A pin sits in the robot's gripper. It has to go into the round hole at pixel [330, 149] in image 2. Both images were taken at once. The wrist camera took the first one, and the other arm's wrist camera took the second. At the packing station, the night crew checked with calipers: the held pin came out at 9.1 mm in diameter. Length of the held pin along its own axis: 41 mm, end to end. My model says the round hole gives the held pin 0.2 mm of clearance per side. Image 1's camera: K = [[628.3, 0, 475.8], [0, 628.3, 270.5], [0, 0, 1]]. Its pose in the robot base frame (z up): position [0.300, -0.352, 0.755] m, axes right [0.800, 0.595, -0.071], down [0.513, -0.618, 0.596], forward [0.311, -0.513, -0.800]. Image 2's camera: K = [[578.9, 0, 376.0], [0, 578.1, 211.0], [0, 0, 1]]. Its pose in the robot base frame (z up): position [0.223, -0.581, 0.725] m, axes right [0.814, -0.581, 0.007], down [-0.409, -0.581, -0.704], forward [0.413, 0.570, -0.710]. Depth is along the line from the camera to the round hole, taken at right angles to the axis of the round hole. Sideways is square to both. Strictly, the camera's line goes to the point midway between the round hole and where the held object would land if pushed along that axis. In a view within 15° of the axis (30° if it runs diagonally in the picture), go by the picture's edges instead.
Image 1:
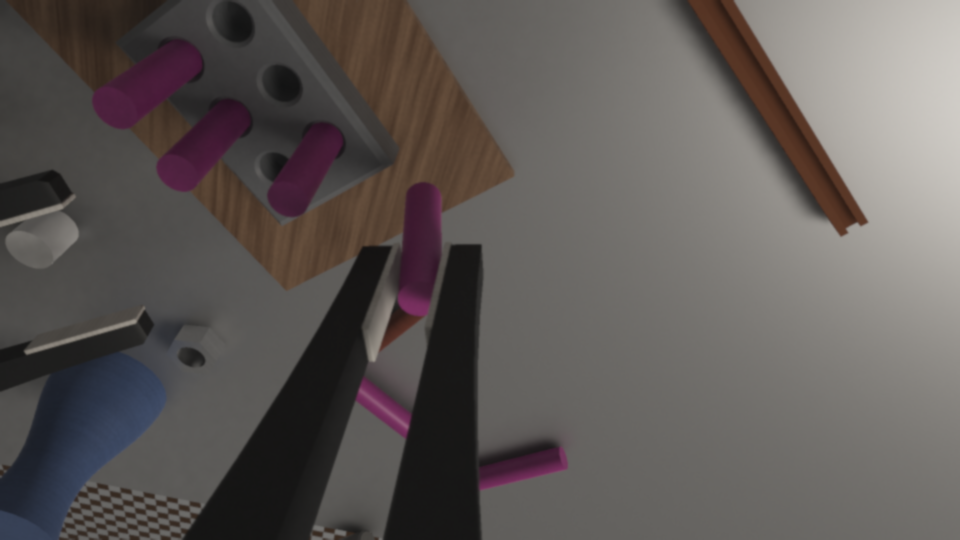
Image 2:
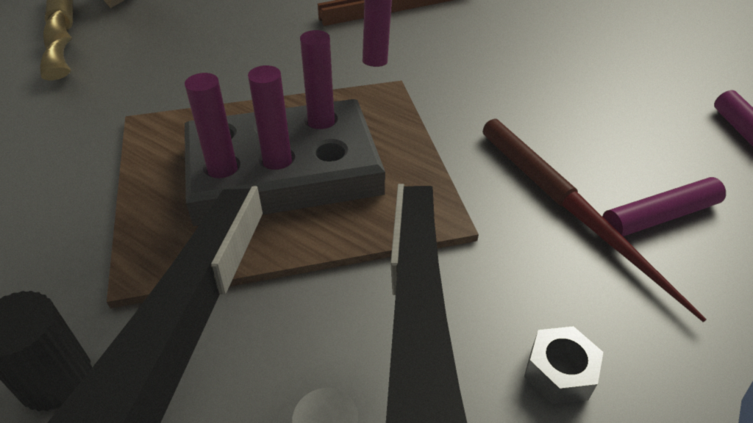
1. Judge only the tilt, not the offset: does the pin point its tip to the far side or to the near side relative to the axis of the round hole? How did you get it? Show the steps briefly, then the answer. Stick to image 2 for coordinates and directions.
If it were straight, the pin would be seen about 59° from end-on
It's seen about 66° from end-on
Its tail end leans 66 - 59 = 7° to the far side, so its tip points to the near side
Answer: Near side

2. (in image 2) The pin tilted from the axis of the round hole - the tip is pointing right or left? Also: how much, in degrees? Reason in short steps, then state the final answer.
Tip at (374, 61)
20 mm back along its center line: (377, 5)
If it were straight, that would be at (375, 8)
The difference has a component of 2.9 px right
At about 2.98 px/mm, that's 2.9 / 2.98 = 1.0 mm
Its tail end leans asin(1.0 / 20) = 3° that way, so its tip points left
Answer: 3° left

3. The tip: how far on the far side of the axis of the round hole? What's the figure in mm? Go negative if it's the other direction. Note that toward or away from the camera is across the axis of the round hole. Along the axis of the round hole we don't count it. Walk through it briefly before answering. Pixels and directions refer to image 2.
Image 2: tip at (374, 61), round hole at (330, 149)
Image 1: tip at (423, 197), round hole at (275, 169)
Let g be the gap along the axis, d the offset away from image 2's camera, and s the offset to the right in image 2
s ≈ 15.9 mm
In image 2 it looks 30.7 mm out along the axis: 0.78 g + 0.63 d - 0.03 s = 30.7
In image 1 it looks -15.3 mm out along the axis: 0.57 g - 0.71 d + 0.42 s = -15.3
Solving: g = 9.1 mm, d = 38.2 mm
Answer: 38.2
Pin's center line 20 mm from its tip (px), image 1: (422, 241)
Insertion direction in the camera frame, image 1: [0.07, -0.60, 0.80]
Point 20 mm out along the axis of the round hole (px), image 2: (326, 97)
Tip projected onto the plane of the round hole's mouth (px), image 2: (374, 83)
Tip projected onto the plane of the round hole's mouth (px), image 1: (428, 180)
